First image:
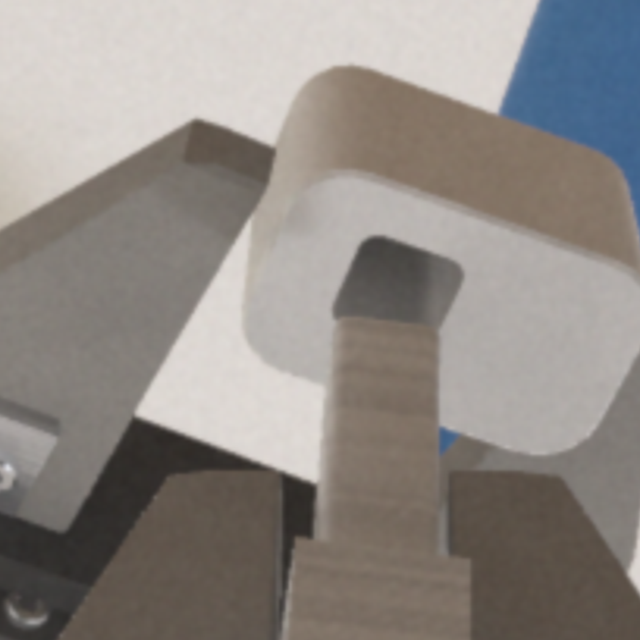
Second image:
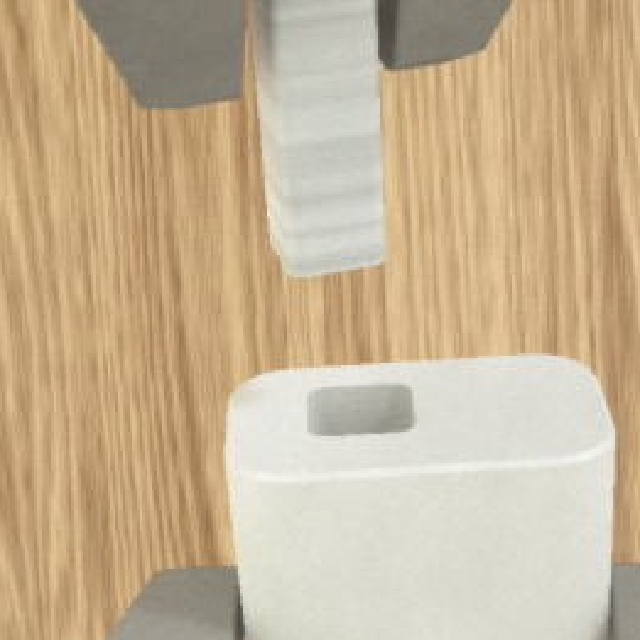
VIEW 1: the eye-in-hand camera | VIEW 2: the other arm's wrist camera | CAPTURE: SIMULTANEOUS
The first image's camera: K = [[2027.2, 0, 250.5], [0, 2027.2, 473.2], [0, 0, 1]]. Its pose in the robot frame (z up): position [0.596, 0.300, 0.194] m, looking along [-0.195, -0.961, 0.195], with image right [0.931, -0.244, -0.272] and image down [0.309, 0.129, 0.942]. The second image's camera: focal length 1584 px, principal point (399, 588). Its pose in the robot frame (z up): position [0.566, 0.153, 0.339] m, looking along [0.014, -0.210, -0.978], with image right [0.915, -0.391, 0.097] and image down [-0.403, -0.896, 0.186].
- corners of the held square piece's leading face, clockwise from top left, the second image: (266, 234), (360, 219), (388, 262), (290, 279)
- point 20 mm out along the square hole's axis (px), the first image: (399, 430)
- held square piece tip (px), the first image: (381, 363)
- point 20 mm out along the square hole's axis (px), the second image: (345, 172)
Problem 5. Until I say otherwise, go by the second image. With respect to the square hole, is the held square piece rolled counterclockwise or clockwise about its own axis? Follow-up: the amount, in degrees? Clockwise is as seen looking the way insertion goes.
counterclockwise, 14°
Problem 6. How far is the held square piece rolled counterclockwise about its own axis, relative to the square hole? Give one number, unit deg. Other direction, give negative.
14
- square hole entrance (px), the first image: (397, 293)
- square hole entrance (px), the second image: (360, 409)
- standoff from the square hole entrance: 14 mm
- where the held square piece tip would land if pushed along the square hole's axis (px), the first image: (381, 274)
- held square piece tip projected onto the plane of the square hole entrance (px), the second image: (337, 404)
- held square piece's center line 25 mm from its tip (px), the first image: (371, 597)
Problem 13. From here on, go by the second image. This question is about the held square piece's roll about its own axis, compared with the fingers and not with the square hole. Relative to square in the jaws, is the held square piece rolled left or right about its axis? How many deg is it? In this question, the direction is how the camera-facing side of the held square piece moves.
left, 8°
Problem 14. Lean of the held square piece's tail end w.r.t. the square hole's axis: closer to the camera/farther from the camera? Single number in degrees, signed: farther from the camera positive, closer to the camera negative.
-6
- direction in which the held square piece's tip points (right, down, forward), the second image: [0.03, 0.77, 0.64]
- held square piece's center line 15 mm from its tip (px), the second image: (315, 60)
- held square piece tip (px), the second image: (326, 248)
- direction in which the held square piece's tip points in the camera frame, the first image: [0.08, -0.64, 0.76]
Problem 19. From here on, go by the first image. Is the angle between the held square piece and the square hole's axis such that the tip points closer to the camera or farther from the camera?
closer
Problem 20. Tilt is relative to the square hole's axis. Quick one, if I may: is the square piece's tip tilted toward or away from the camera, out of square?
Toward
